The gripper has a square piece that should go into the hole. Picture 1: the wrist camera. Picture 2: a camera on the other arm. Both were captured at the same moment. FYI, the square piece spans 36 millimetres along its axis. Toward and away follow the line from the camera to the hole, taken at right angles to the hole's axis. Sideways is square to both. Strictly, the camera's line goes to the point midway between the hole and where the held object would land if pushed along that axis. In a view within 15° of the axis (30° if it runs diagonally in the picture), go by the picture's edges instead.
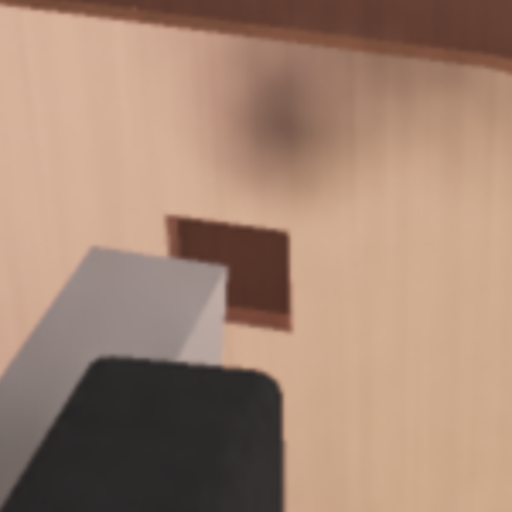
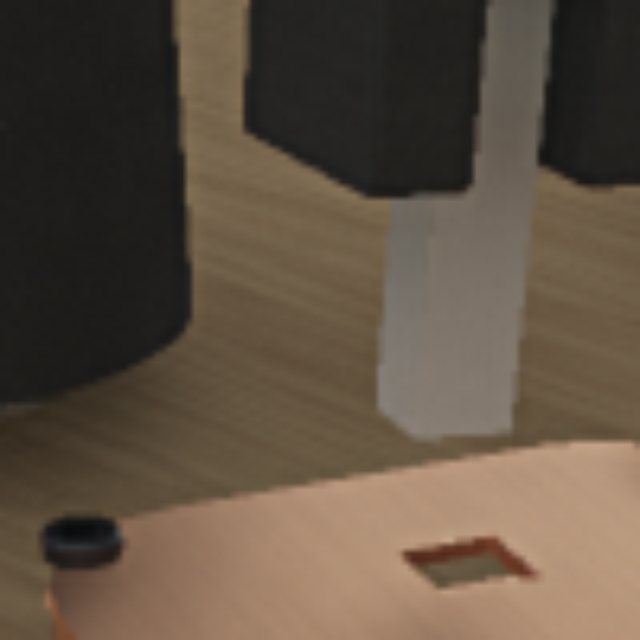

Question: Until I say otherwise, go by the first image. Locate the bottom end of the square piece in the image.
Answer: (157, 311)

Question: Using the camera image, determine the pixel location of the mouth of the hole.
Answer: (229, 274)

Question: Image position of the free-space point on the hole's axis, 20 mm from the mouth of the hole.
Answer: (108, 474)

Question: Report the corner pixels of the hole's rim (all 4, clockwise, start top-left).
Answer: (165, 215), (287, 232), (291, 331), (173, 314)

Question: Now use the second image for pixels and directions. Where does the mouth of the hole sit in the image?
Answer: (468, 563)

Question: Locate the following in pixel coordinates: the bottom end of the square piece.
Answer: (442, 419)

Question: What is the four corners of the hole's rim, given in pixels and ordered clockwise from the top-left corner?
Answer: (397, 551), (491, 534), (540, 576), (444, 594)

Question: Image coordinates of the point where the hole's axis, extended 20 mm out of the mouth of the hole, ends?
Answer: (480, 332)

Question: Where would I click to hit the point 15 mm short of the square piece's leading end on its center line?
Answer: (458, 237)

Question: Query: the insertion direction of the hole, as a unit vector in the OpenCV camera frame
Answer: [-0.01, 0.85, 0.53]

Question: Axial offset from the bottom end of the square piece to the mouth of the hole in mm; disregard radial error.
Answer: 11 mm

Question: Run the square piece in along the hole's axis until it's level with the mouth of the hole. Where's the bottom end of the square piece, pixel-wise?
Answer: (437, 540)

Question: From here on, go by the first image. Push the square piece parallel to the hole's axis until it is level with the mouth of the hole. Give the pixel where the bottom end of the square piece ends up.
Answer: (220, 215)

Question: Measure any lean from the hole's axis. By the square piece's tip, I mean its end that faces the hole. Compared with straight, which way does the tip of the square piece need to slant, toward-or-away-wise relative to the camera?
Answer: Toward the camera

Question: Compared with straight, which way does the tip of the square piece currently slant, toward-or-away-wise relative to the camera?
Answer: Away from the camera

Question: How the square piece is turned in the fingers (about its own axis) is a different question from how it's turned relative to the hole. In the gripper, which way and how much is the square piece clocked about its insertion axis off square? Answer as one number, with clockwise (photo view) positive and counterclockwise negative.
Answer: 4°

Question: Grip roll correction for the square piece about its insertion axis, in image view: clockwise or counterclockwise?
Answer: counterclockwise

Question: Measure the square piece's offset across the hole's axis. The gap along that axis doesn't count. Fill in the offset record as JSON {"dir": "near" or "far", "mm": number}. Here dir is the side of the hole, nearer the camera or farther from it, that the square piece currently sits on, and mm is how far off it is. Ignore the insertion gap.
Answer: {"dir": "near", "mm": 4}

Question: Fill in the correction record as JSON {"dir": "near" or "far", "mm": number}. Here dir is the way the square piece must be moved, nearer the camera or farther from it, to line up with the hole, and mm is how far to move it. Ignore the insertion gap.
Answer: {"dir": "far", "mm": 4}

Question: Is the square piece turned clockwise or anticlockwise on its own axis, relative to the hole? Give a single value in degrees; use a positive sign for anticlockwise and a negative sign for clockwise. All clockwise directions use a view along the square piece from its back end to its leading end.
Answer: -4

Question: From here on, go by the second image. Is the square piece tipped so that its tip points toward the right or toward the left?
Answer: Its tip points toward the left.
